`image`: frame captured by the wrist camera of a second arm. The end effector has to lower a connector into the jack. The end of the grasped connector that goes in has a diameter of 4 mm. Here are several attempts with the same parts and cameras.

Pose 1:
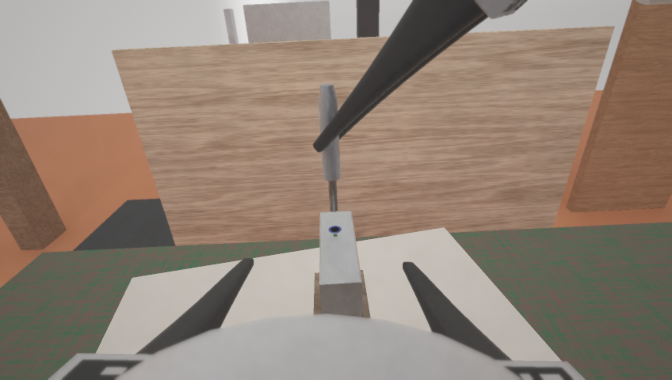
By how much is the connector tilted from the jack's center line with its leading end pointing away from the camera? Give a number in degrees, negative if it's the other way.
0
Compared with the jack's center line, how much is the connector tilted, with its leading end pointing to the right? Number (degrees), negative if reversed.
0

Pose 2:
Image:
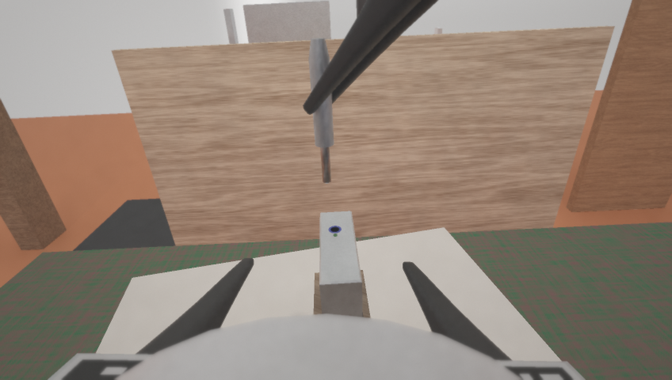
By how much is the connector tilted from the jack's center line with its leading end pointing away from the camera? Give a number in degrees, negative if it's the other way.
0
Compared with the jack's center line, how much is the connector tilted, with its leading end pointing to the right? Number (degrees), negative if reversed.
0

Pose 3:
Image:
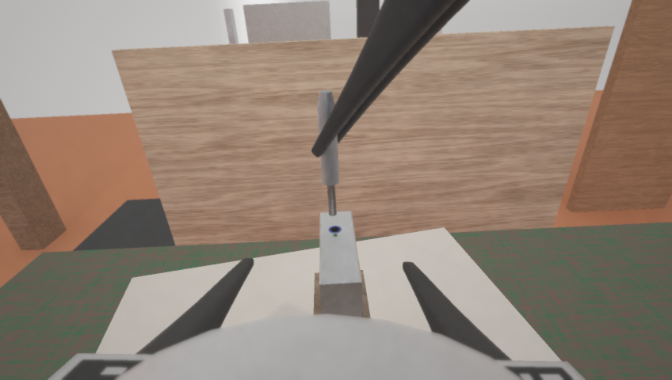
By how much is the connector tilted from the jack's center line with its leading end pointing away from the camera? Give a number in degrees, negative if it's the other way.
0
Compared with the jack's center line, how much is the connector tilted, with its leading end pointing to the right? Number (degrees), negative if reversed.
0

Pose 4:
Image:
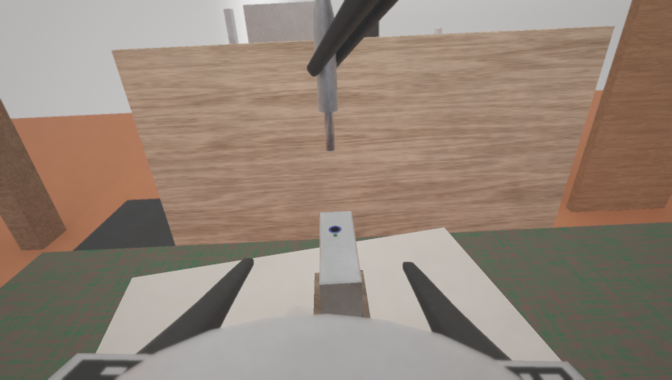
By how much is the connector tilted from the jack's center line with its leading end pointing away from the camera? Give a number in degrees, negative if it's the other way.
0
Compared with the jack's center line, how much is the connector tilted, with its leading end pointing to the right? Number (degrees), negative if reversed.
0

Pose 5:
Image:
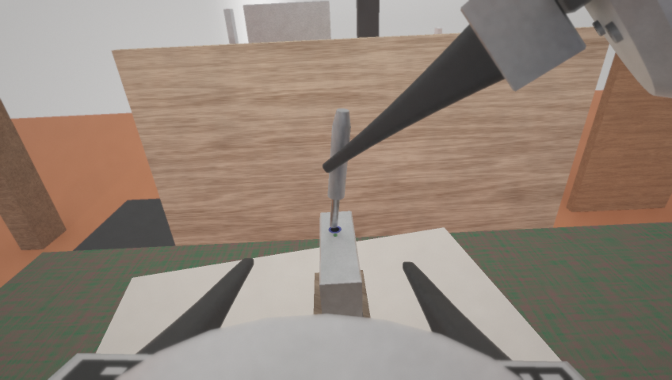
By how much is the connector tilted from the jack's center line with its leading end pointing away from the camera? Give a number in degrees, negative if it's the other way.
2
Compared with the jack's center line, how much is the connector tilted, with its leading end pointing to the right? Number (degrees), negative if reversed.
-6

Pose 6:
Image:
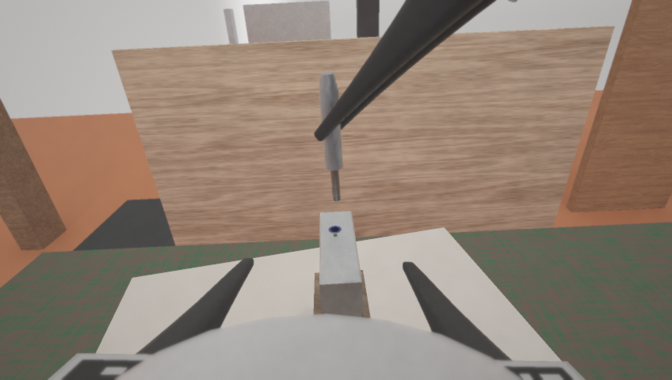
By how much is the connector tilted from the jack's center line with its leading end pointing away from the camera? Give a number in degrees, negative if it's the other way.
2
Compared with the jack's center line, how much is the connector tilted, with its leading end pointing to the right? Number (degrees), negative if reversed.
1

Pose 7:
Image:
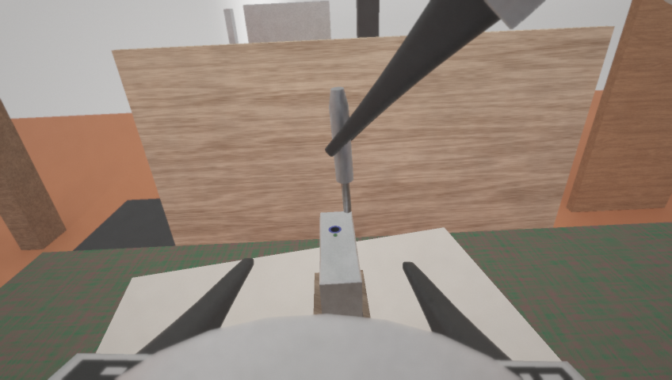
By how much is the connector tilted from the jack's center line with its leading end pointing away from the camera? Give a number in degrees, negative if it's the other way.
3
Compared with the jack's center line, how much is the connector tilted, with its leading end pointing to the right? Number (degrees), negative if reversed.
3
